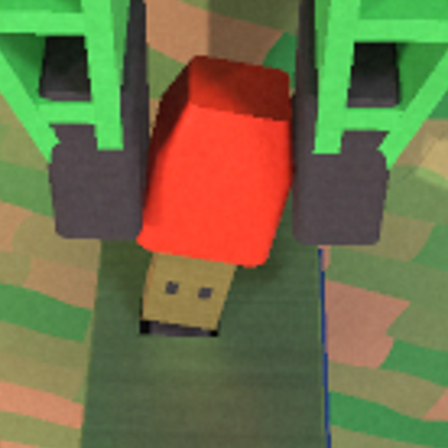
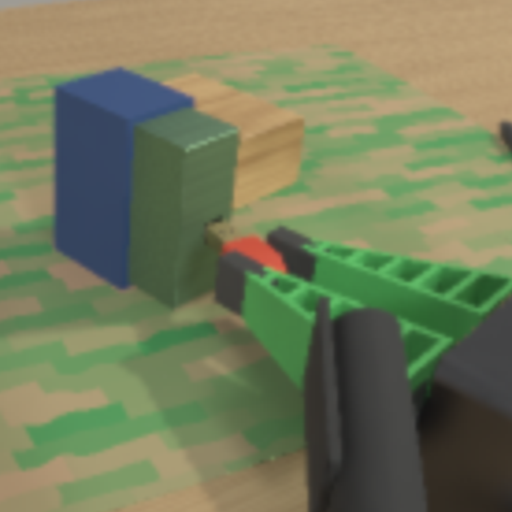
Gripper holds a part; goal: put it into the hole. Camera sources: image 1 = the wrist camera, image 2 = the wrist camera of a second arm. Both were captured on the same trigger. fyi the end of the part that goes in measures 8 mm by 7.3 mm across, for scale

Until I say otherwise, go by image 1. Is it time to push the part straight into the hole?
Not yet. Swing the part's tail end 12° left and 4° to the near side, pivoting on its leading end. Then guide it straight in.
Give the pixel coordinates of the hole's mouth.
(180, 306)
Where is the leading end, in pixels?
(179, 300)
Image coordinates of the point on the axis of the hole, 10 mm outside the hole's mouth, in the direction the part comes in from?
(179, 247)
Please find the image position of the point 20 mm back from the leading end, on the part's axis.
(217, 166)
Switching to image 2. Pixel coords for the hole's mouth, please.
(212, 230)
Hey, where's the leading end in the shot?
(214, 232)
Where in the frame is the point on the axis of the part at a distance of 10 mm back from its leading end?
(233, 248)
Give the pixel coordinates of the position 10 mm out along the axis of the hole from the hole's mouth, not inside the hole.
(235, 243)
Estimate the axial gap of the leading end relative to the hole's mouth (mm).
1.0
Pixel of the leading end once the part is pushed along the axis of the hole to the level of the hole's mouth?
(212, 231)
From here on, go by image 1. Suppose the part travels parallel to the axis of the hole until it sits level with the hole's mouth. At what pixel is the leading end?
(179, 305)
